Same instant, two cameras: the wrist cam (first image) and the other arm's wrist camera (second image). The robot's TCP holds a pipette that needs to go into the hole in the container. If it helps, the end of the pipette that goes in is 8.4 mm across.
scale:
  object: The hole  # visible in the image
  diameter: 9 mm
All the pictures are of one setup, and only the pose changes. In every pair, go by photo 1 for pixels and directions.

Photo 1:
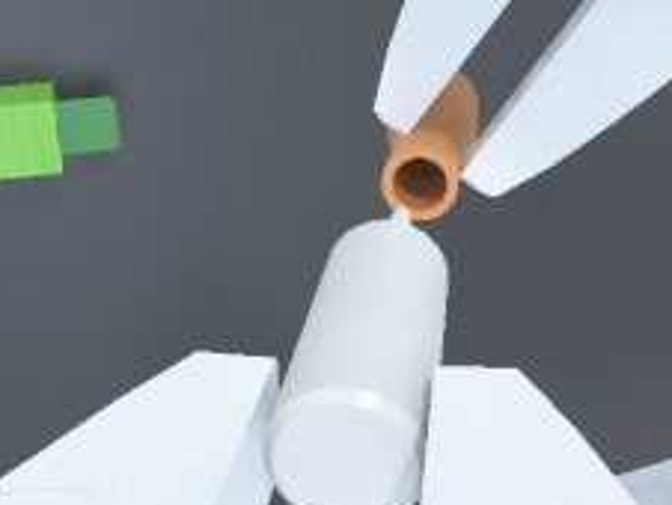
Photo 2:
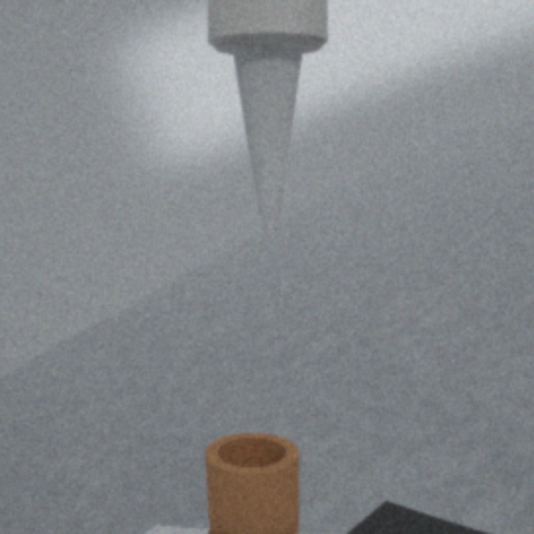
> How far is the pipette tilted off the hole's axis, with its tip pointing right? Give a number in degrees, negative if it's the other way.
0
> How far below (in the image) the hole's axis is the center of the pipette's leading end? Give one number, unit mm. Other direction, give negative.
-3.7
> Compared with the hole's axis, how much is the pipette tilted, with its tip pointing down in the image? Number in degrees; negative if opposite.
-4
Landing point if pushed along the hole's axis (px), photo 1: (415, 162)

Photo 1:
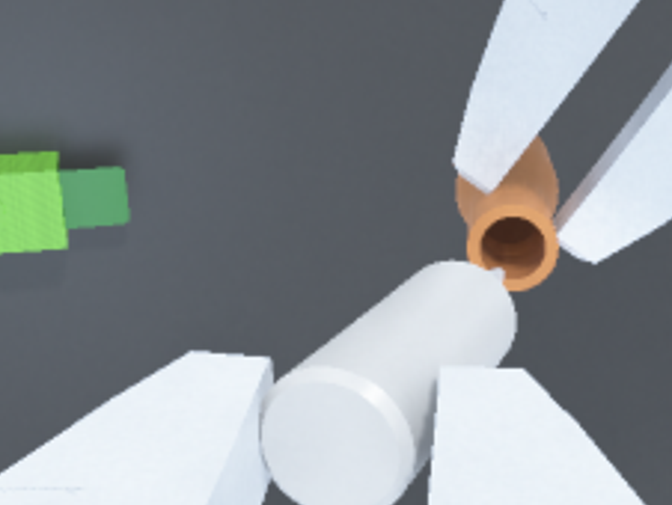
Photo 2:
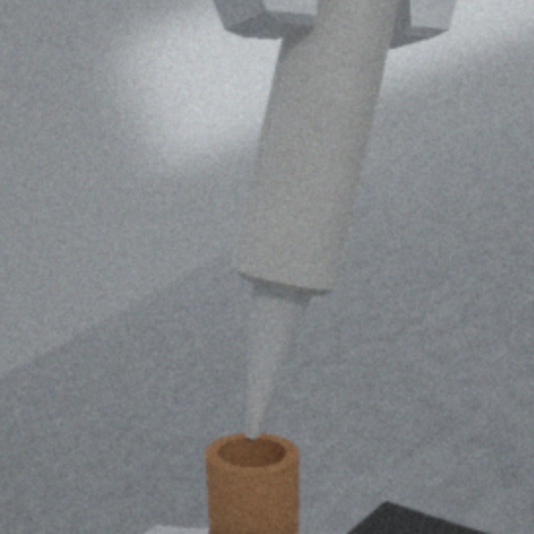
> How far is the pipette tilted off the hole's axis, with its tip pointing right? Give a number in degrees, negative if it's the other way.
13
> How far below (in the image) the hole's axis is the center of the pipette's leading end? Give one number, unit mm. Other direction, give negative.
3.6
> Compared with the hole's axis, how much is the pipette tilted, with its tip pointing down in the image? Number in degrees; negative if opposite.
1
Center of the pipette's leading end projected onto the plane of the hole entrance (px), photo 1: (498, 273)

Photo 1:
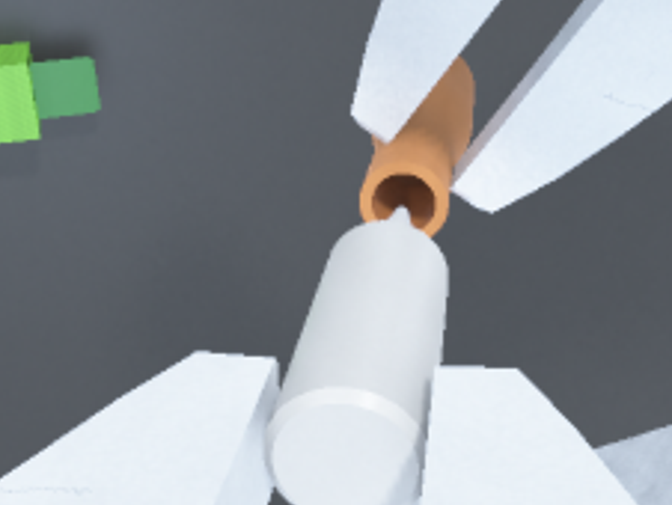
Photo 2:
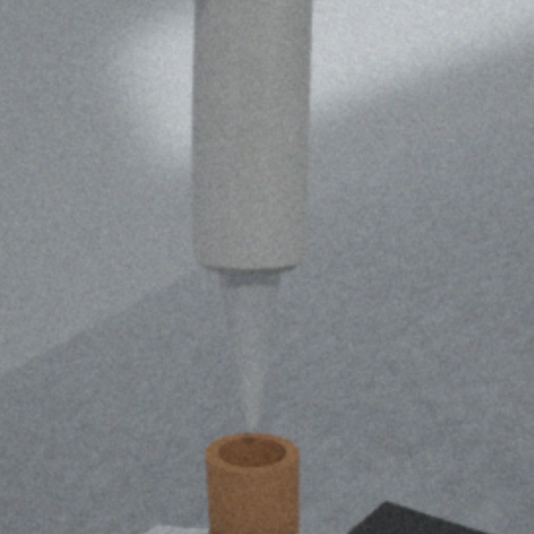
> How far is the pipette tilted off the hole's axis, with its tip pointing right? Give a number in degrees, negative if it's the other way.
0
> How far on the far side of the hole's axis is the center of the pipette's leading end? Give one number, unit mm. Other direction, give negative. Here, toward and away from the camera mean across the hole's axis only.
0.0
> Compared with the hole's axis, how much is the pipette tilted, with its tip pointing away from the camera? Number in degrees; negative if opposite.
0
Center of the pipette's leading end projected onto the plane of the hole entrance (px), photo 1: (403, 203)
